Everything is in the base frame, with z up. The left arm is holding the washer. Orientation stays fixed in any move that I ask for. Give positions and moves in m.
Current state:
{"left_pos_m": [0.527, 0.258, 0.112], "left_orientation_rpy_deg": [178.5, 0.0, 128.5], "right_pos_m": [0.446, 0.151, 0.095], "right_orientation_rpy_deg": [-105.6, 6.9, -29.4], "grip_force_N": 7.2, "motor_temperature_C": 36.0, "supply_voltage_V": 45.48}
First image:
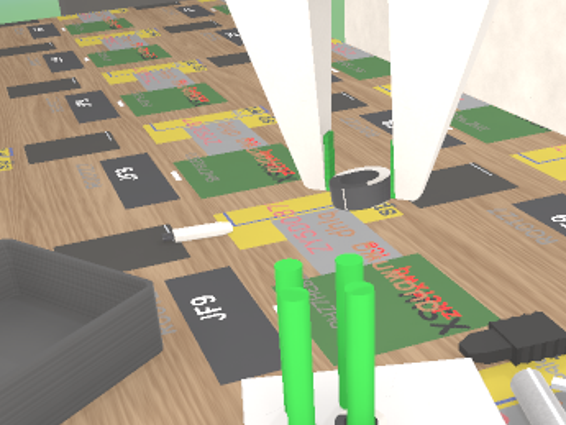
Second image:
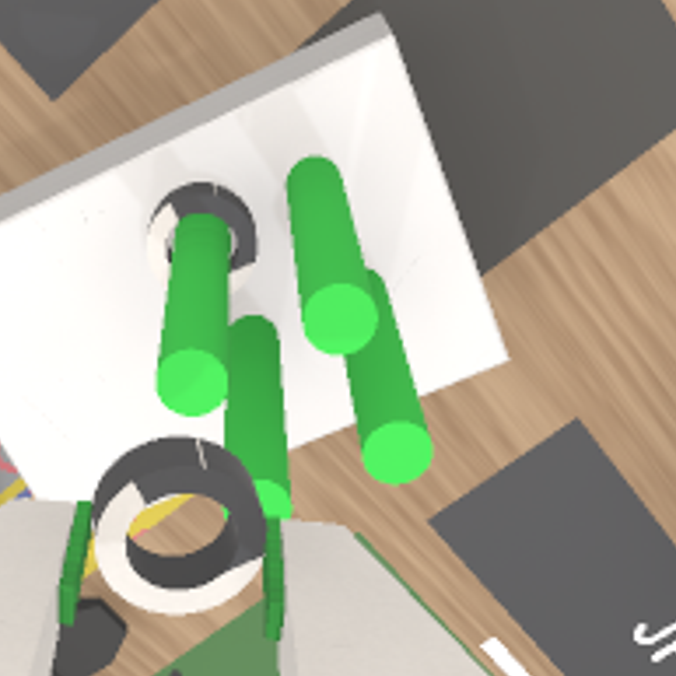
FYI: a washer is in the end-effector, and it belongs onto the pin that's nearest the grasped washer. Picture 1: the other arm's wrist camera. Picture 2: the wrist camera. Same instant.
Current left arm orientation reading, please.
[178.5, 0.0, 128.5]
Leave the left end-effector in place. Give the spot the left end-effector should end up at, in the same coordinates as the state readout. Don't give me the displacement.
[0.527, 0.258, 0.112]
